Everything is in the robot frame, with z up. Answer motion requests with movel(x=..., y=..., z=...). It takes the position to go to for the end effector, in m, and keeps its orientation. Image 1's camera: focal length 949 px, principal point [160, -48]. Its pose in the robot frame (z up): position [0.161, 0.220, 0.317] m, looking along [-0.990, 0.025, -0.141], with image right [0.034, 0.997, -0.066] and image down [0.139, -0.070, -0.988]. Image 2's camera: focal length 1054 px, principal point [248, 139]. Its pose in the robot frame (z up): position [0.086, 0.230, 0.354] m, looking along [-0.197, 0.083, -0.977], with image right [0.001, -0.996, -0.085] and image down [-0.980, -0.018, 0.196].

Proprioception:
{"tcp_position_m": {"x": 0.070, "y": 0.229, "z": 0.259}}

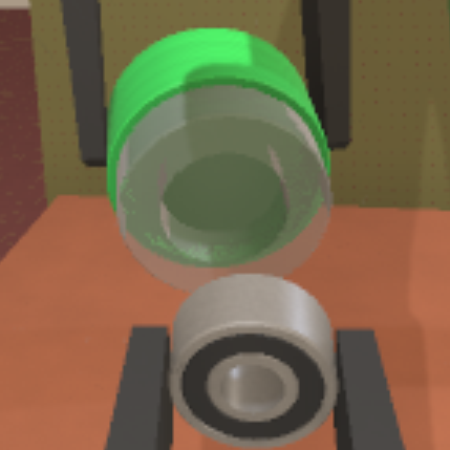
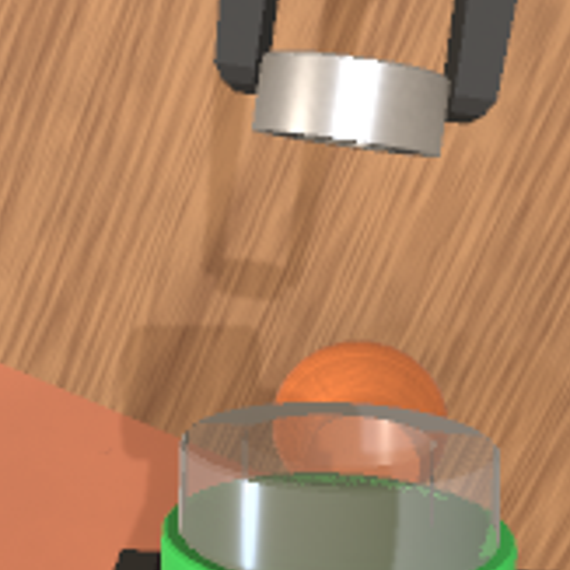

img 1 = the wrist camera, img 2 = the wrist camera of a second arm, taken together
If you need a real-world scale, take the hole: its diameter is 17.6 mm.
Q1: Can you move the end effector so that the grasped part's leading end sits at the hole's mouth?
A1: movel(x=0.043, y=0.229, z=0.262)

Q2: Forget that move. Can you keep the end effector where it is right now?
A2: movel(x=0.070, y=0.229, z=0.259)
